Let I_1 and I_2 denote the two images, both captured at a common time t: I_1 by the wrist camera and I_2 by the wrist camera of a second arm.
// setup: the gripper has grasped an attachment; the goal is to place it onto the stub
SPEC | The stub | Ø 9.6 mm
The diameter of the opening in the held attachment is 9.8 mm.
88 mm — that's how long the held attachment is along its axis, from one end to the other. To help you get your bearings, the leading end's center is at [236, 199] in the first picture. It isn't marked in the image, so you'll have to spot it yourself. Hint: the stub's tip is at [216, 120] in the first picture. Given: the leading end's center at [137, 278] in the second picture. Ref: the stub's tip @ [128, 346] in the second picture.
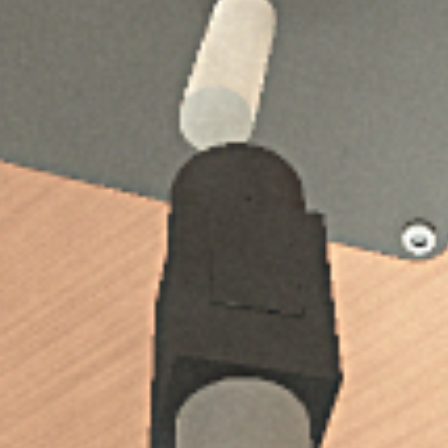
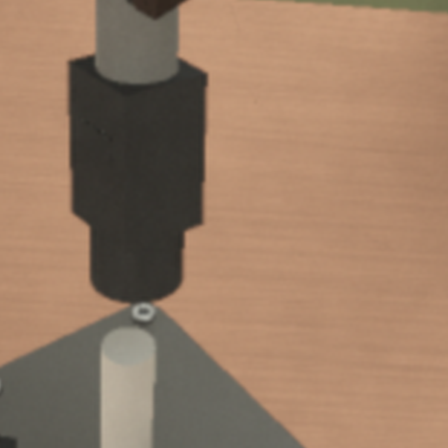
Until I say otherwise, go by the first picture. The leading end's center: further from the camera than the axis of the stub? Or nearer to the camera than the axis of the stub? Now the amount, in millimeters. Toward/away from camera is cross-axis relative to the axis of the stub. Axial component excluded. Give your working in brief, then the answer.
The first picture: leading end at [236, 199], stub at [216, 120]
The second picture: leading end at [137, 278], stub at [128, 346]
Let g be the gap along the axis, d the offset away from the first picture's camera, and s the offset to the right in the first picture
s ≈ 4.8 mm
In the first picture it looks 8.6 mm out along the axis: 0.44 g + 0.9 d - 0.03 s = 8.6
In the second picture it looks 11.8 mm out along the axis: 0.71 g + 0.41 d + 0.58 s = 11.8
Solving: g = 9.9 mm, d = 4.9 mm
Answer: further, 4.9 mm
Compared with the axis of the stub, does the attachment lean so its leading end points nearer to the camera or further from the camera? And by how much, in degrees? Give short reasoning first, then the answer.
If it were straight, the attachment would be seen about 29° from end-on
It's seen about 33° from end-on
Its rear end leans 33 - 29 = 4° further from the camera, so its leading end points nearer to the camera
Answer: nearer, 4°
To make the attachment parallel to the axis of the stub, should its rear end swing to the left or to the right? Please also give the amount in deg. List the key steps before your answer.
Leading end at [236, 199]
30 mm back along its center line: [240, 356]
If it were straight, that would be at [208, 334]
The difference has a component of 36.5 px to the right
At about 9.55 px/mm, that's 36.5 / 9.55 = 3.8 mm
Its rear end leans asin(3.8 / 30) = 7° that way, so its leading end points to the left
Answer: left, 7°
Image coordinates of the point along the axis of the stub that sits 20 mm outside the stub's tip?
[196, 194]
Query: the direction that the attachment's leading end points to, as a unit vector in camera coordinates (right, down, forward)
[-0.12, -0.52, 0.85]
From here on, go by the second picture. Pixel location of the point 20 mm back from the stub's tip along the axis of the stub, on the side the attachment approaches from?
[130, 260]
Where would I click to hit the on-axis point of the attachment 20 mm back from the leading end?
[137, 180]
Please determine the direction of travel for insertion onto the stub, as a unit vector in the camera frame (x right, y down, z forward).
[-0.10, 0.81, 0.57]
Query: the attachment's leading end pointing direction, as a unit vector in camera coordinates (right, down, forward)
[-0.06, 0.89, 0.46]
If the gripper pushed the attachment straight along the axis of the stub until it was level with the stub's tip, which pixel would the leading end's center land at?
[135, 319]
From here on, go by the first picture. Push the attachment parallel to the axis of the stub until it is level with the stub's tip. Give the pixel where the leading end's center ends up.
[244, 162]
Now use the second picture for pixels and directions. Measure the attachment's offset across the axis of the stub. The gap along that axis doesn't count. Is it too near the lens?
No
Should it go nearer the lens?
Yes
